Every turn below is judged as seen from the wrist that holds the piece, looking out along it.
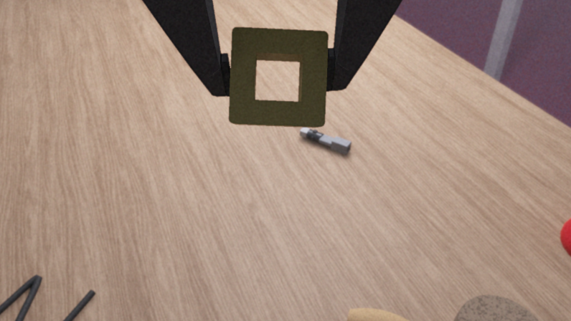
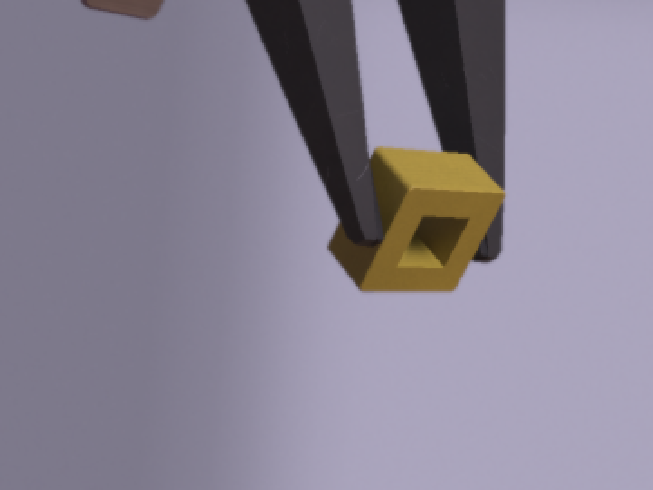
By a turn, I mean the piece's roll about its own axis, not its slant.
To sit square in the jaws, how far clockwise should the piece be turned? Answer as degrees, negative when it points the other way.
-5

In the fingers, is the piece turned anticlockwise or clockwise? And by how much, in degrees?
clockwise, 5°
